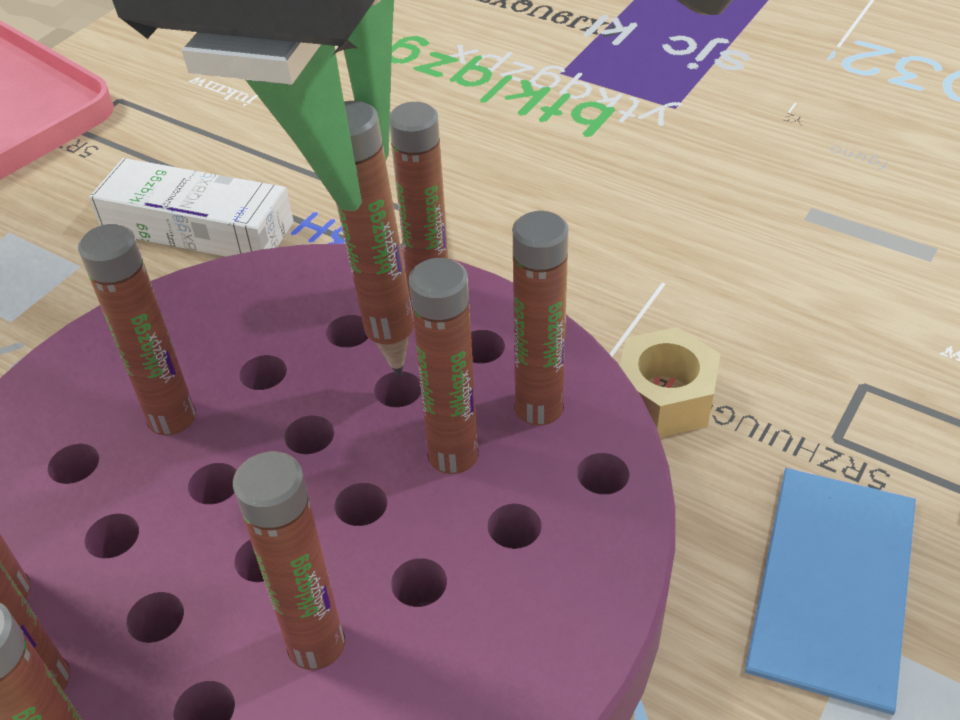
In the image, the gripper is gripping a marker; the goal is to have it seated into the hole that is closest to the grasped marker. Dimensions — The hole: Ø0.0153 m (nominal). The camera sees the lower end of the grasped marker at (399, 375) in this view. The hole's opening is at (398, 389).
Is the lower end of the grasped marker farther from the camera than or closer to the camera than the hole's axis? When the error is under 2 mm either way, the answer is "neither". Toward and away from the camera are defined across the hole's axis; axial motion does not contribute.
neither

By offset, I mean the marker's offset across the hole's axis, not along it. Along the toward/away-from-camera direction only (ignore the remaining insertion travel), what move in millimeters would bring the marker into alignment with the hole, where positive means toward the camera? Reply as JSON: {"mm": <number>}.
{"mm": -1.0}

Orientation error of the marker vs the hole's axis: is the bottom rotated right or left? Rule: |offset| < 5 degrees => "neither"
neither

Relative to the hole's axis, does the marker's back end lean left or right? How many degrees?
left, 2.6 degrees
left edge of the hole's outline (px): (374, 392)
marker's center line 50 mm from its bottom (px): (375, 254)
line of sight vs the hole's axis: 42.0 degrees
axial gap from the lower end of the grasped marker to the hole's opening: 7.5 mm
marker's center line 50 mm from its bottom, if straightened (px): (383, 253)
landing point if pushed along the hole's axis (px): (401, 391)
